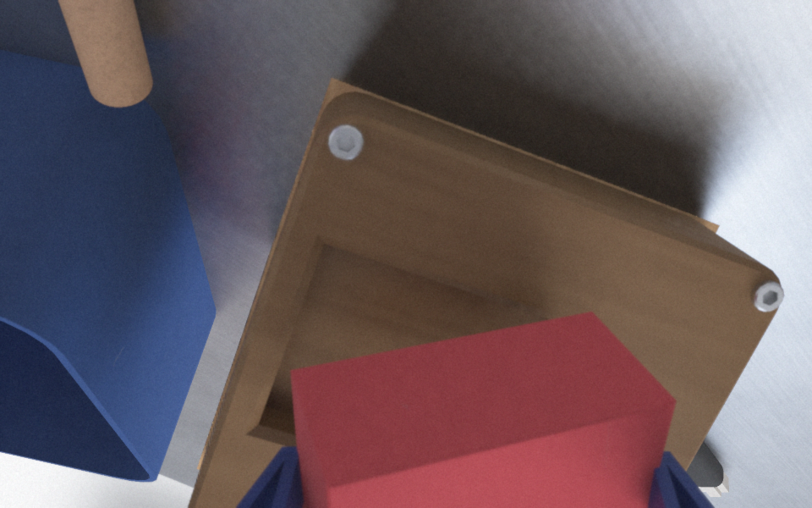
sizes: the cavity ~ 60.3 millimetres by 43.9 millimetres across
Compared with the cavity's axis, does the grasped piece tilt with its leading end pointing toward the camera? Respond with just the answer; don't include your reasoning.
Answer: yes
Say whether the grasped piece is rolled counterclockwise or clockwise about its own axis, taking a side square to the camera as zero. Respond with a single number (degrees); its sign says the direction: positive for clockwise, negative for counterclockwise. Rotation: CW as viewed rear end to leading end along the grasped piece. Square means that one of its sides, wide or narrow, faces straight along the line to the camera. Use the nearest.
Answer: 23
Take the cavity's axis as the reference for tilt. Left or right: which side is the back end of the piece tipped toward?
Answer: Right
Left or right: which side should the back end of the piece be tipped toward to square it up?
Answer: Left
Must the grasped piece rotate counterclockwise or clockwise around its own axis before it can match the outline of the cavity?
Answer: clockwise
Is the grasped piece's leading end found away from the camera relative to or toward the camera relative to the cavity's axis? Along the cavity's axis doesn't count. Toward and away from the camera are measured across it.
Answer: away
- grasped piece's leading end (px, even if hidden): [444, 424]
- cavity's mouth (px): [424, 383]
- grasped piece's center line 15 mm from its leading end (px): [474, 480]
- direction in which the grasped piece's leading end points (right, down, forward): [-0.32, -0.49, 0.81]
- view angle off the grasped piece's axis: 48°
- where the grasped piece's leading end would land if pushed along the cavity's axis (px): [436, 387]
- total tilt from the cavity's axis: 19°
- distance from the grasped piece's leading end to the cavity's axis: 2.8 mm
